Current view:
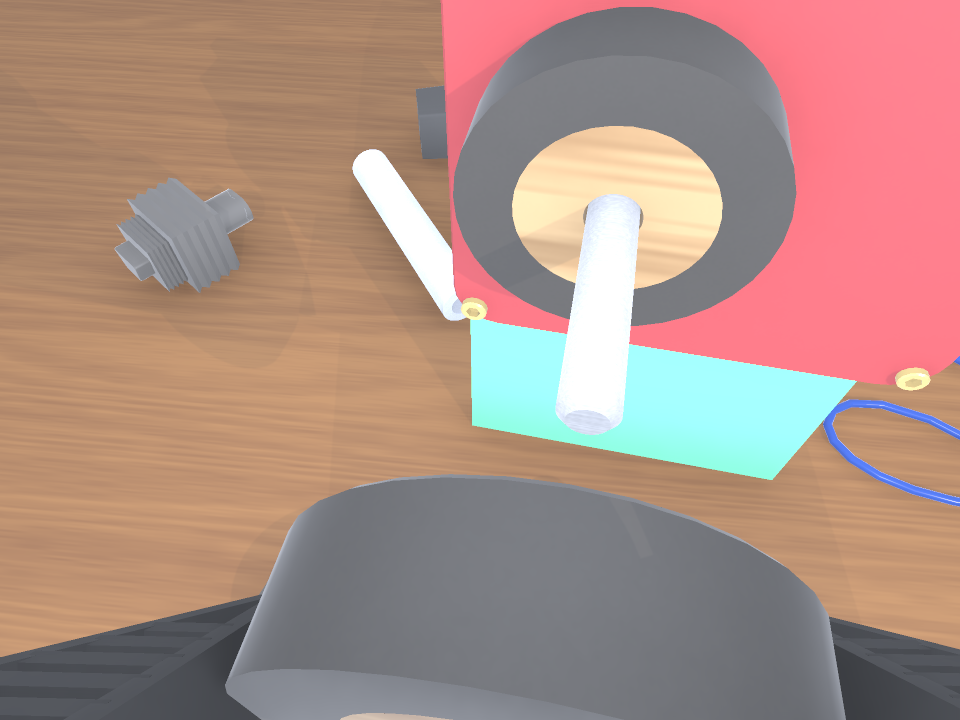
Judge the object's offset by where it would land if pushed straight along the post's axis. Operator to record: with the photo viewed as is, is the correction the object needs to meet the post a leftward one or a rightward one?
Rightward
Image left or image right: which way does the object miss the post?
Image left
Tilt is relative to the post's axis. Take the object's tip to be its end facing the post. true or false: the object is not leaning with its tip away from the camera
false
